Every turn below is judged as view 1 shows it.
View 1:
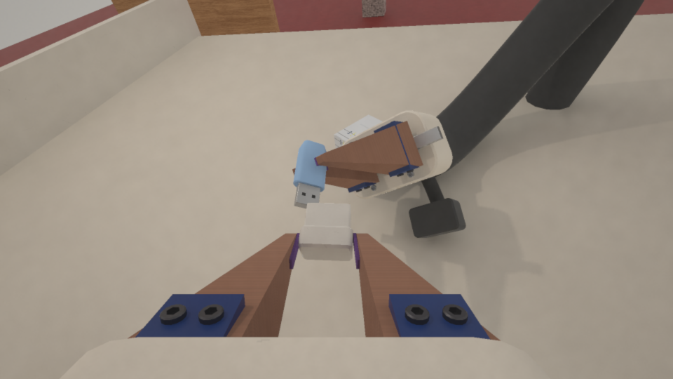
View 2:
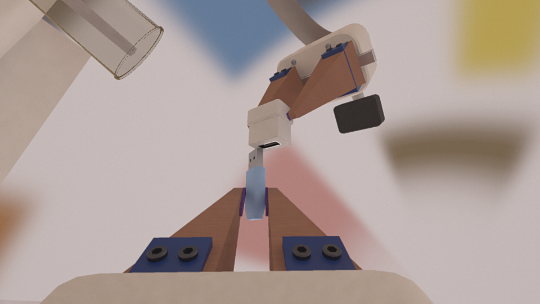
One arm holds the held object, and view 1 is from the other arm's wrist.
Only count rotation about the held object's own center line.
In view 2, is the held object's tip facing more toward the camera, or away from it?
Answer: away

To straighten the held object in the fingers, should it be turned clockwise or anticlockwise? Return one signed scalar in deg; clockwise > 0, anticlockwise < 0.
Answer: 27
